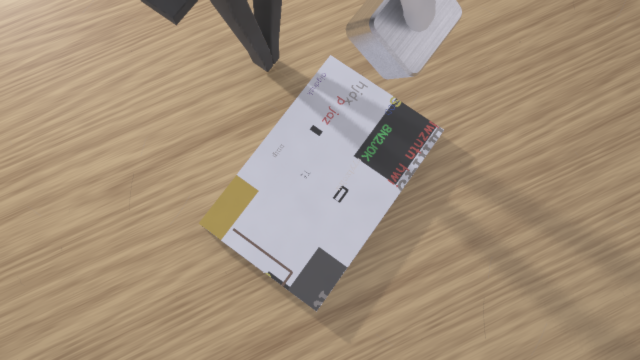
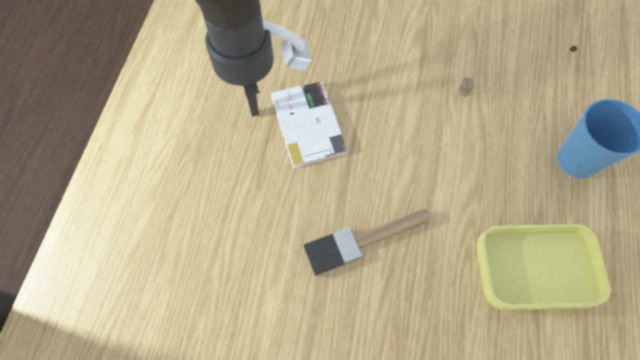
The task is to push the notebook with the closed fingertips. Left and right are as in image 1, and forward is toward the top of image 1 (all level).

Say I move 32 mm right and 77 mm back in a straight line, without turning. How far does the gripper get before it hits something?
About 33 mm
